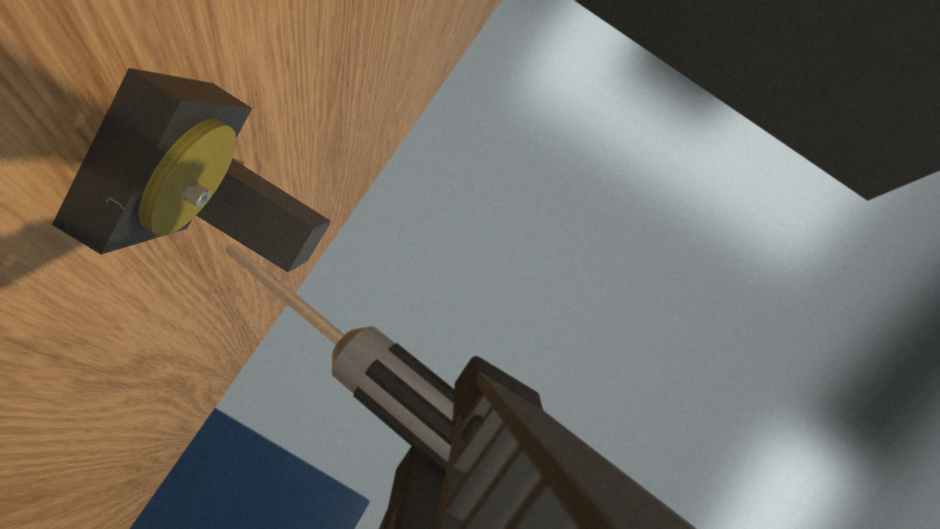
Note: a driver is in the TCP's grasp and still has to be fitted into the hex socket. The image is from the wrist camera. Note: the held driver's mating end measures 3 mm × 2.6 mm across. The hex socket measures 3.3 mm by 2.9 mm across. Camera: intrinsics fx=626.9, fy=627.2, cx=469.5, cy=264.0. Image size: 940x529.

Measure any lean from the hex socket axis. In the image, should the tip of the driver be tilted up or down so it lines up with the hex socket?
down
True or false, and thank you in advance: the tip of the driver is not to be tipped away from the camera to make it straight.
True
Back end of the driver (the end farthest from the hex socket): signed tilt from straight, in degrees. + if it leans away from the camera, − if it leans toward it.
-19°
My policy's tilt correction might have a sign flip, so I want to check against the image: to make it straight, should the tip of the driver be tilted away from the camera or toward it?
The tip should be tilted toward the camera.
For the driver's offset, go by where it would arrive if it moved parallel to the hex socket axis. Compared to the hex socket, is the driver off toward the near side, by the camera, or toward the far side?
Toward the near side, 24 mm.
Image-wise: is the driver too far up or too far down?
Too far down
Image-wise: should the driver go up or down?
Up
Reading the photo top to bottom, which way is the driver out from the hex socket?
Toward the bottom
